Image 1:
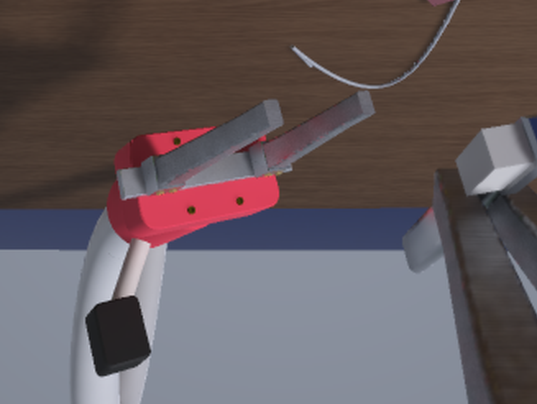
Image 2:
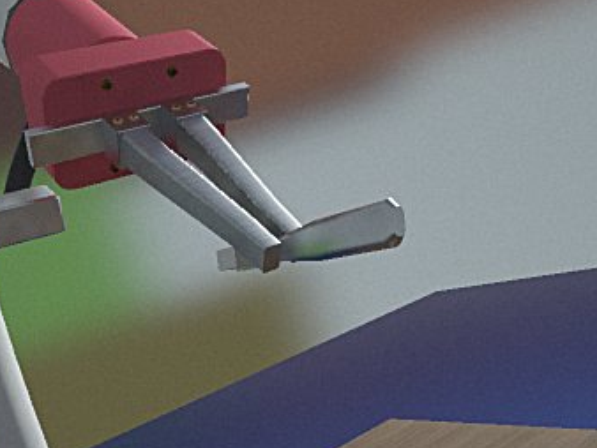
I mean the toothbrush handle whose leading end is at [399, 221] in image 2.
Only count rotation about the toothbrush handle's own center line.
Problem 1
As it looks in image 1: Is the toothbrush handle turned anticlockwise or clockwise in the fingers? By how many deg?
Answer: Anticlockwise, 12°

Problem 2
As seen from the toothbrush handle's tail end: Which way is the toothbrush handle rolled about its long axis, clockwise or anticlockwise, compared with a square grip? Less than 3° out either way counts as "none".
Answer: Anticlockwise

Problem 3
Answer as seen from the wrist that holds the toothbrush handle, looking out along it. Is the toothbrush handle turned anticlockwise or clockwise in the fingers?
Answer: Anticlockwise

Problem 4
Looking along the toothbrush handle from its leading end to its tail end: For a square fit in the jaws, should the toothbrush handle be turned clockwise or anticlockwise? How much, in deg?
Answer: Anticlockwise, 12°

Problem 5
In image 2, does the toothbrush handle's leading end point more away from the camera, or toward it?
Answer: Toward
